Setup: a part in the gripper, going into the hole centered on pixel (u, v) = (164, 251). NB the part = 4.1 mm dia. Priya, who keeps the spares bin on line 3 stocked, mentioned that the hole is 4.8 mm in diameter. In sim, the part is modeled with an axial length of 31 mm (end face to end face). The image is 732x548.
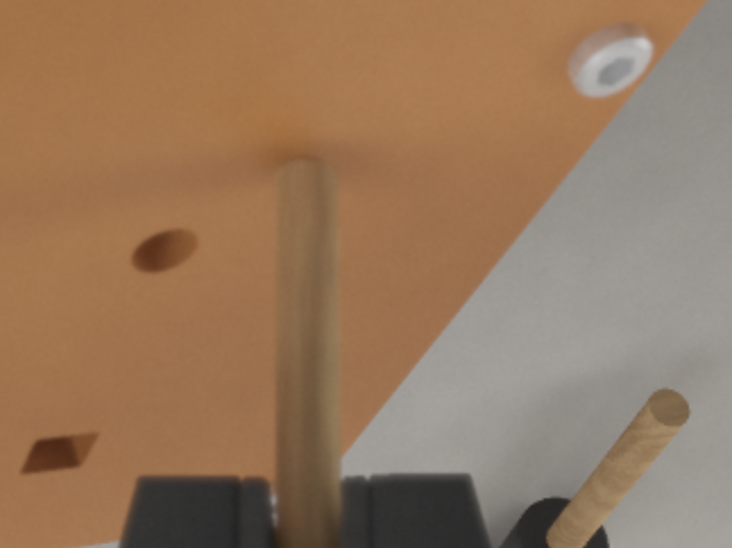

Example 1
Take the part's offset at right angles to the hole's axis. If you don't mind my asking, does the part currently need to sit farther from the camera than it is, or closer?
farther

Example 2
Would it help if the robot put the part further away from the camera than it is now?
Yes

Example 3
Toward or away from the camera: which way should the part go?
Away from the camera

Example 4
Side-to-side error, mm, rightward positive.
11 mm

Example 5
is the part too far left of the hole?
no

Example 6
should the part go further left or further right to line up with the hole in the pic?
further left

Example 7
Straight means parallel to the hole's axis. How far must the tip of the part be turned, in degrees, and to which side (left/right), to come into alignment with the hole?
21 degrees, left

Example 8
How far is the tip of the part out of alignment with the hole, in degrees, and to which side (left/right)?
21 degrees, right

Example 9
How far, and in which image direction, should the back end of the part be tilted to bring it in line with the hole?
21° to the right
